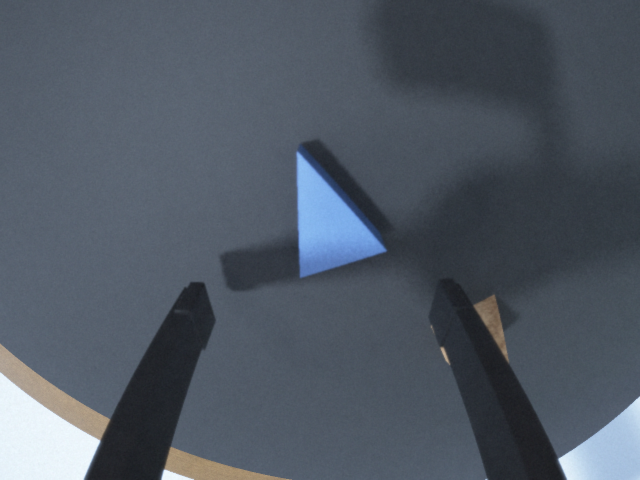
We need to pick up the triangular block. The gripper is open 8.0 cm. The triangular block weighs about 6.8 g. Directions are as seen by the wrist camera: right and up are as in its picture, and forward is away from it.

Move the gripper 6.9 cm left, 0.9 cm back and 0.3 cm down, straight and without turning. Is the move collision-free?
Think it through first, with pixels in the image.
Path of the gripper's tip: [321, 303] to [132, 308]
Height above the table: 1.7 cm to 2.6 cm
Nothing is in the way.
Answer: Yes
